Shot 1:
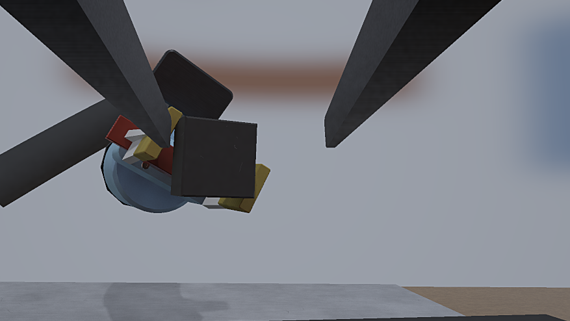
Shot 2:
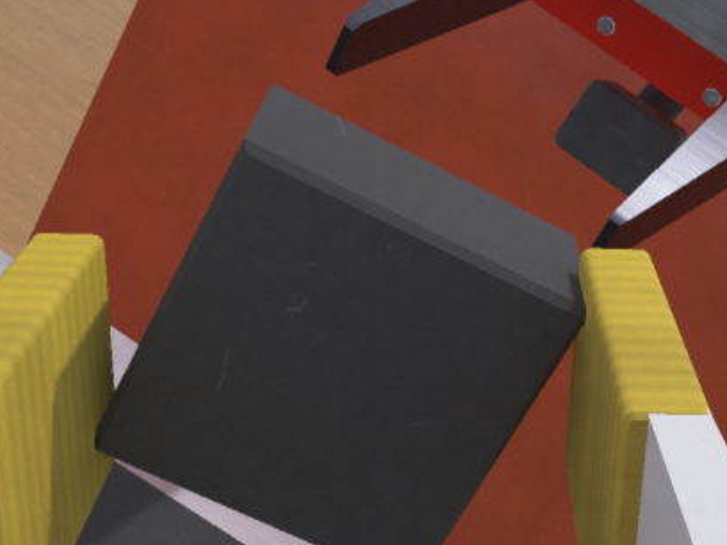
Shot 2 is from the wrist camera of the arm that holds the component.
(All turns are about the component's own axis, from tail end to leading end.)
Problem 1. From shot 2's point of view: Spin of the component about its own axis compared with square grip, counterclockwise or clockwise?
Clockwise
